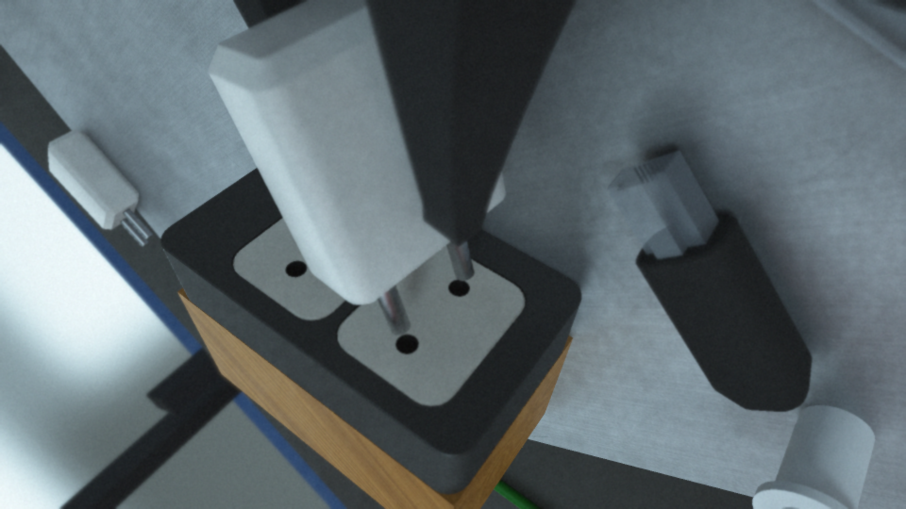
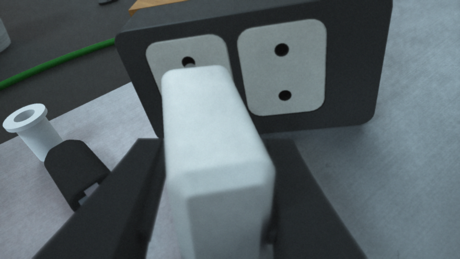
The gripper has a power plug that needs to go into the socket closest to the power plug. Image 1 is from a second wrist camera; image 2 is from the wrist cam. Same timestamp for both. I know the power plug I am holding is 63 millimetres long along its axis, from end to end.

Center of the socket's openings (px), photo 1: (434, 314)

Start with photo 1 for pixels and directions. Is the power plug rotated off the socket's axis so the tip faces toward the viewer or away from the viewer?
Toward

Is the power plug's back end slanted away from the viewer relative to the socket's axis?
Yes
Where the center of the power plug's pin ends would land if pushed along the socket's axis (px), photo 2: (195, 84)
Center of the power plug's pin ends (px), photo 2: (192, 92)

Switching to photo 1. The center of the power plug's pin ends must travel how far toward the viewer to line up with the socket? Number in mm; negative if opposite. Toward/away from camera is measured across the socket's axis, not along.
-0.1

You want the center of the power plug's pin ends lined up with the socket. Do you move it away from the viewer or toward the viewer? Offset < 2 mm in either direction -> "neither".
neither

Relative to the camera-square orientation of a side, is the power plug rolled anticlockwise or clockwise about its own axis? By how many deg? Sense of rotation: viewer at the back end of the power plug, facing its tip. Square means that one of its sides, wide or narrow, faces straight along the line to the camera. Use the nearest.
Anticlockwise, 29°

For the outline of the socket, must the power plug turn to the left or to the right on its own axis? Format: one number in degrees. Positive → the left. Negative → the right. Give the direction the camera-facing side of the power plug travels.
-10

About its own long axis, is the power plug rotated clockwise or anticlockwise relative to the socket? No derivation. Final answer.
Clockwise
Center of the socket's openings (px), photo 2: (195, 84)
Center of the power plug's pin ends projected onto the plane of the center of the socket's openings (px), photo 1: (433, 315)
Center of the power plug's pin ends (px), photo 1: (434, 301)
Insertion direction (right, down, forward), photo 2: [0.06, -0.66, 0.75]
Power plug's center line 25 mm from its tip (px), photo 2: (201, 132)

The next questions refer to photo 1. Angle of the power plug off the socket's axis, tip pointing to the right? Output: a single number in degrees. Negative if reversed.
+14

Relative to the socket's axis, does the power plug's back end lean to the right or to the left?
Left

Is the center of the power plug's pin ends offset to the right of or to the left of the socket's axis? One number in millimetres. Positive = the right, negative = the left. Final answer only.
-0.1
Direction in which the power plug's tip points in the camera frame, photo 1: [0.21, 0.73, 0.65]
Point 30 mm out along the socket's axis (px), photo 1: (437, 222)
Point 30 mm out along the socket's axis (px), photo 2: (180, 138)

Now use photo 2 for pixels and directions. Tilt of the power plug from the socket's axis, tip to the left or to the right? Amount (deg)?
Left, 13°

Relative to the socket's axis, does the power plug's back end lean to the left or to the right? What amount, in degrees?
Right, 13°
